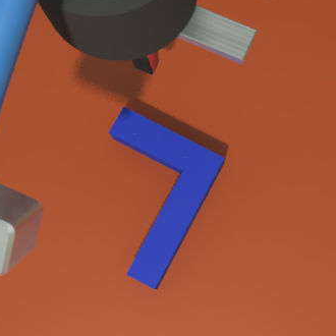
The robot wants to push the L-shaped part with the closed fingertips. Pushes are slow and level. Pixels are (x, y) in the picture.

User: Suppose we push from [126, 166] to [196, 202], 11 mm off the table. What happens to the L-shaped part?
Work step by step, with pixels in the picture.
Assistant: In the picture, it goes mostly right.
The center of mass is at [168, 188].
The push's line passes through the center of mass.
Pushing right, through the center of mass, slides it with almost no turn.
Answer: It slides along with almost no turn.
